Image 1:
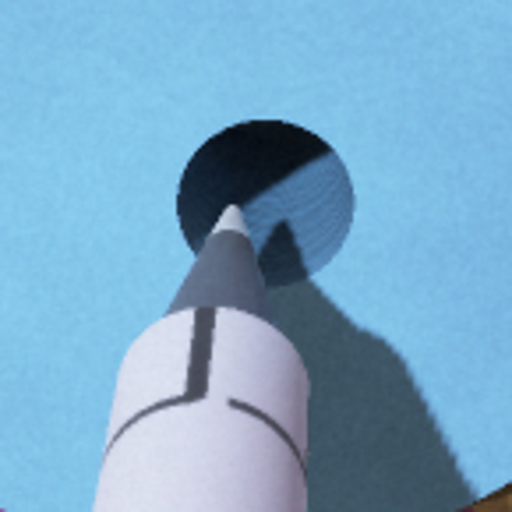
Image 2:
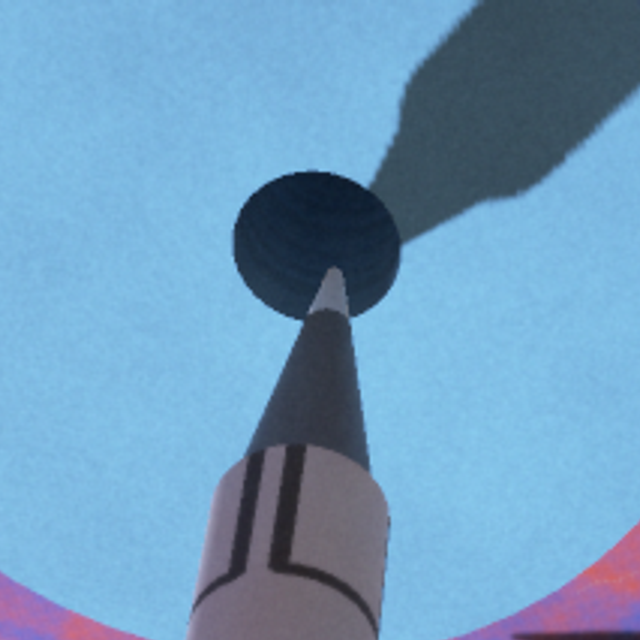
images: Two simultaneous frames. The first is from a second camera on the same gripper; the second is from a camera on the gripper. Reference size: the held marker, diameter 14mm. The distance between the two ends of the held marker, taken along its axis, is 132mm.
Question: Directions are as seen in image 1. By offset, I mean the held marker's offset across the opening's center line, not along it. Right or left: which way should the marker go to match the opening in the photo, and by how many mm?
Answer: Right, 2.7 mm

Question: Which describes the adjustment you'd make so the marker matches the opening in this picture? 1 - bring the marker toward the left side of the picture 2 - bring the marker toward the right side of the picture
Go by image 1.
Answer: 2

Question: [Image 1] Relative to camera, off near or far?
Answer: Far

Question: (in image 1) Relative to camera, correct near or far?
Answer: Near

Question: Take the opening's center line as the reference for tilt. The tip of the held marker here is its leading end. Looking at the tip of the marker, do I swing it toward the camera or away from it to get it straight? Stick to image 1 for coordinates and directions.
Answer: Away
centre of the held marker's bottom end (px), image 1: [232, 213]
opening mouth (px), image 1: [265, 205]
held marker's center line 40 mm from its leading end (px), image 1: [208, 442]
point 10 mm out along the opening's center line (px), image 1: [264, 249]
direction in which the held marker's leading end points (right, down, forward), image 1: [0.05, -0.53, 0.84]
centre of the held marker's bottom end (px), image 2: [334, 274]
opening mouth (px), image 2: [316, 249]
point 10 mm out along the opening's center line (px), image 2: [299, 316]
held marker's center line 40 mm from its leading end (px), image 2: [291, 578]
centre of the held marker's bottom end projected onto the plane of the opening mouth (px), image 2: [335, 273]
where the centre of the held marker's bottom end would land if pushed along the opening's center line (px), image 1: [232, 212]

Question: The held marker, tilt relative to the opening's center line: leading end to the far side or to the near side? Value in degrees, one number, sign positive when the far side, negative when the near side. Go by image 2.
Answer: 1

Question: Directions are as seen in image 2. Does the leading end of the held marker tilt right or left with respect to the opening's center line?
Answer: left
